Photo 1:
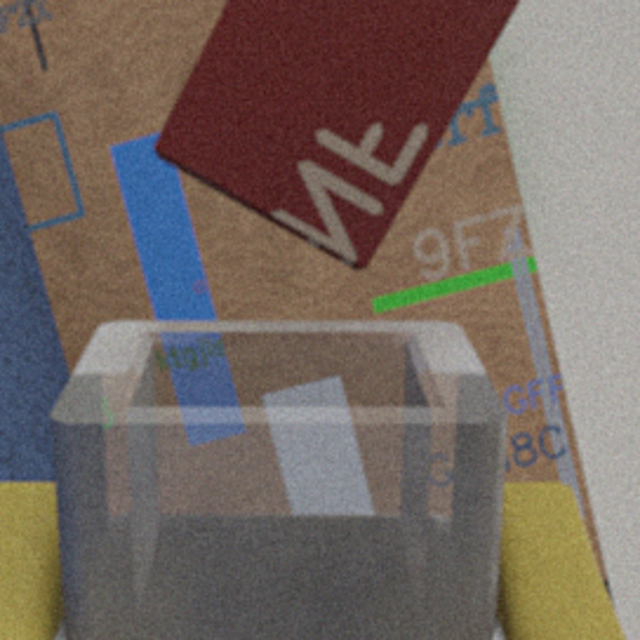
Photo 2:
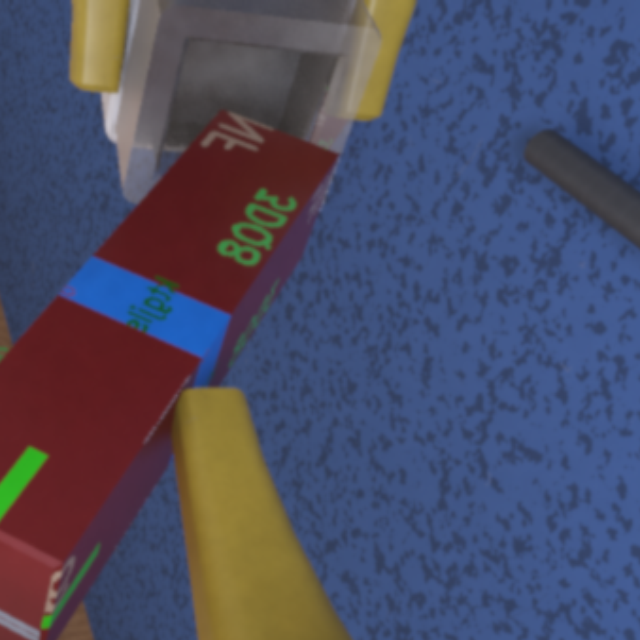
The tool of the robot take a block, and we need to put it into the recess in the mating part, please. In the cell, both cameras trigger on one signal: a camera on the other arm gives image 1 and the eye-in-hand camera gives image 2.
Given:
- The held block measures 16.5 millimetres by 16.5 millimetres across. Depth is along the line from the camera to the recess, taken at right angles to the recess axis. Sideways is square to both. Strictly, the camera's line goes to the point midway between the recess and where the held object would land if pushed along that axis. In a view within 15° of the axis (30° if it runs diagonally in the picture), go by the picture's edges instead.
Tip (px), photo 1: (258, 202)
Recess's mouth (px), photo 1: (279, 365)
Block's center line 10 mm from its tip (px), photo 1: (326, 76)
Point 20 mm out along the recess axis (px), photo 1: (279, 82)
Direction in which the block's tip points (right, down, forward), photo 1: [-0.49, 0.82, 0.30]
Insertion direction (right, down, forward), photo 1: [0.00, 0.93, 0.38]
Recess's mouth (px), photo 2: (245, 121)
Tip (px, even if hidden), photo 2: (264, 183)
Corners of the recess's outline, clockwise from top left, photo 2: (189, 42), (340, 59), (295, 191), (157, 177)
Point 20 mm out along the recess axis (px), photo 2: (268, 201)
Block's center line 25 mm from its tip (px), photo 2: (192, 278)
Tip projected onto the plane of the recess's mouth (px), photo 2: (251, 138)
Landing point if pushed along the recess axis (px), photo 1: (259, 357)
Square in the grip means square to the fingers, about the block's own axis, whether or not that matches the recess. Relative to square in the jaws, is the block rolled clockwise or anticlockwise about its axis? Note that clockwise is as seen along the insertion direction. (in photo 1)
Clockwise
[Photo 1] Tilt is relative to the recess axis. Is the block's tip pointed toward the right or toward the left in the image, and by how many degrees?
Toward the left, 29°
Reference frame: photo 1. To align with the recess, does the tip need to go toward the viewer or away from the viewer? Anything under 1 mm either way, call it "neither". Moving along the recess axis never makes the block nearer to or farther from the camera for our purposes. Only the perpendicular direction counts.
Toward
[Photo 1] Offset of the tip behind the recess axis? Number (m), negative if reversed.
0.0025
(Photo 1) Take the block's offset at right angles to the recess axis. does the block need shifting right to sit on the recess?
yes
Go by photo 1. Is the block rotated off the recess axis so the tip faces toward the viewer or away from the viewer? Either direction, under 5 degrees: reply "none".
none
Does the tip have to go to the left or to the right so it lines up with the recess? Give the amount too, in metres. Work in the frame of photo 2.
0.0002 m left
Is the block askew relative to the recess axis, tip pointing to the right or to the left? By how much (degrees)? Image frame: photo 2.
26 degrees right
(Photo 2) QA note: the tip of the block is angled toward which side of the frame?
Right
